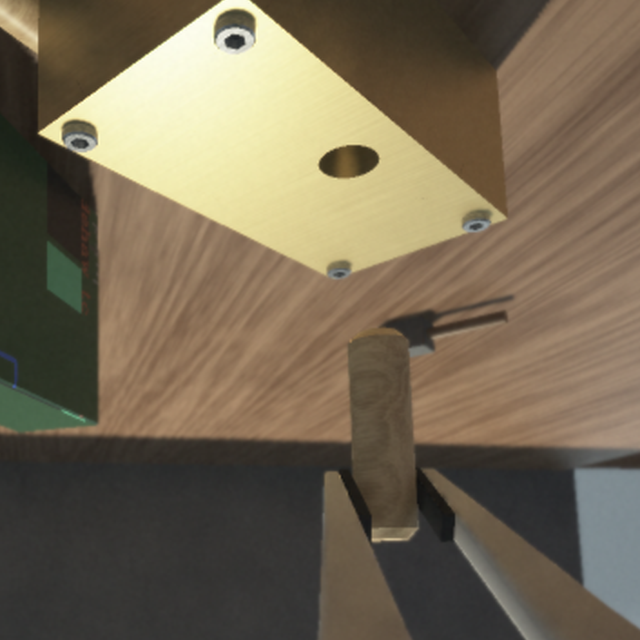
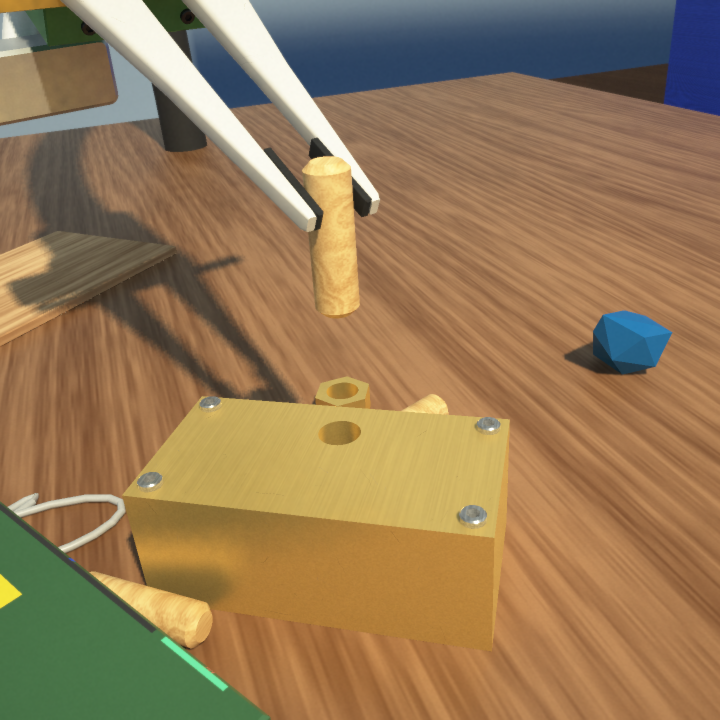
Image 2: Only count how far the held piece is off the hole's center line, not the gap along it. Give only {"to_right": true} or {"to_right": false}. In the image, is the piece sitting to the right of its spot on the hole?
{"to_right": true}
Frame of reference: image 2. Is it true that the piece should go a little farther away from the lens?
No
